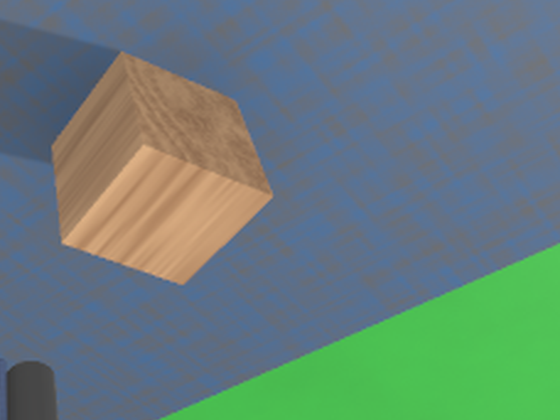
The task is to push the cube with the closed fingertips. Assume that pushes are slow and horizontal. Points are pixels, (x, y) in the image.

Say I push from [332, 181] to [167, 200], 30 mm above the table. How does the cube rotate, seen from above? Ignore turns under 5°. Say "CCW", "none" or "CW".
CCW
